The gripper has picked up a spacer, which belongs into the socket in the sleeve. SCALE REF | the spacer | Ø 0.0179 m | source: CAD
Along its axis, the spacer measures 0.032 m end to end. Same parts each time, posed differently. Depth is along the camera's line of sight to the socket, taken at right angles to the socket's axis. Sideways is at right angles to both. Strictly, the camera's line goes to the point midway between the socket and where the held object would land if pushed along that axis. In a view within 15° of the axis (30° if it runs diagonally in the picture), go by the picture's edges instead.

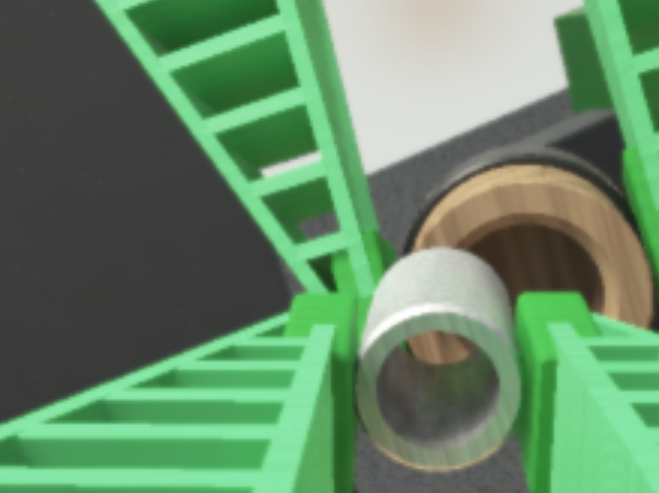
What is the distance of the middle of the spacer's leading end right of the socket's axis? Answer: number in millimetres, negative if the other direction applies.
-10.9
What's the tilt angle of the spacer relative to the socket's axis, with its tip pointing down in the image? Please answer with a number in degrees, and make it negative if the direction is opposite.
0
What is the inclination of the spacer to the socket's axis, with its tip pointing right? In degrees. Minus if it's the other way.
-2
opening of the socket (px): (525, 304)

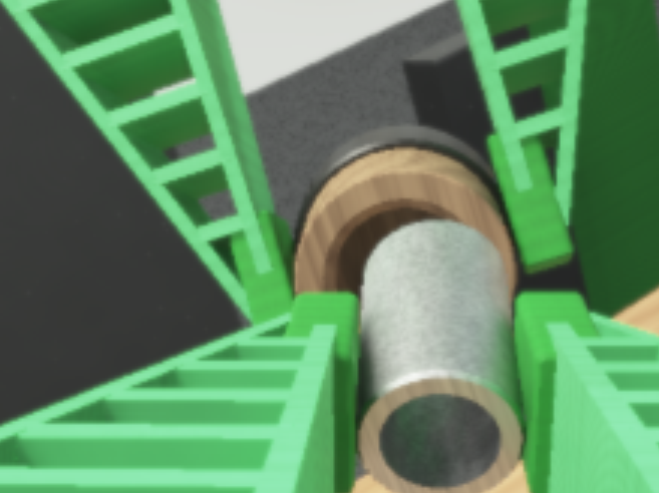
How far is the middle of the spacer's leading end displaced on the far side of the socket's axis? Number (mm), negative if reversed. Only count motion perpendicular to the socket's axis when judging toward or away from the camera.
-7.1
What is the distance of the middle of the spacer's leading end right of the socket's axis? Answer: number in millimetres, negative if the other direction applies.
4.1
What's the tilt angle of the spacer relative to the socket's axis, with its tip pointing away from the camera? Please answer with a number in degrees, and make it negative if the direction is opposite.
-15
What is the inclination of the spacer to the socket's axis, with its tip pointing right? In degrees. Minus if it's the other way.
1
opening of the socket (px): (404, 279)

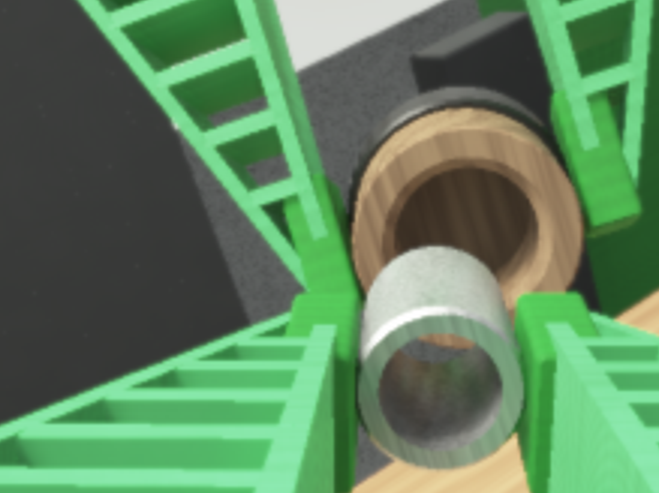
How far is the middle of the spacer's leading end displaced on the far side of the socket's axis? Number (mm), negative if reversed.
2.9
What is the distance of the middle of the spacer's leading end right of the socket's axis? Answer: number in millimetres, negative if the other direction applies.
-5.8
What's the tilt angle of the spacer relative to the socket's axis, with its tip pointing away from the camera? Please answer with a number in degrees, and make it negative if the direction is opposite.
4
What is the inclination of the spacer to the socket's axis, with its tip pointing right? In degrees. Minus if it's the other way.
0
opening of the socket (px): (467, 241)

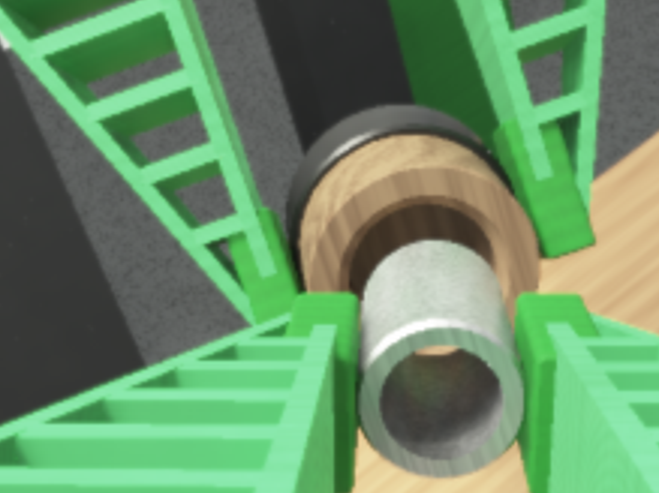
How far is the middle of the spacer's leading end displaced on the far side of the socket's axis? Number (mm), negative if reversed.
-2.4
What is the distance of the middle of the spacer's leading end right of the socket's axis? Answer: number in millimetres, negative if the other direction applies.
-0.6
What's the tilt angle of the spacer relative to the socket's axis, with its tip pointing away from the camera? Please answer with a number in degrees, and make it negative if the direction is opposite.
7
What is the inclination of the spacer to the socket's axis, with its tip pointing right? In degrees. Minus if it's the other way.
6
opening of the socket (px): (424, 279)

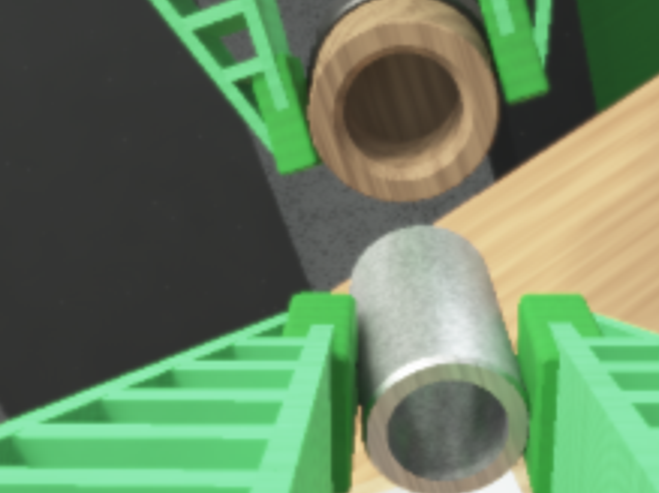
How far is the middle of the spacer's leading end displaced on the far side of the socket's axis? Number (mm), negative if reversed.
-0.2
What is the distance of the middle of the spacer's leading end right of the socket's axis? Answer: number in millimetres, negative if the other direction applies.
1.9
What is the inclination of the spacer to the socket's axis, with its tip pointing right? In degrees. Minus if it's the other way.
-4
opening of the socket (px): (402, 115)
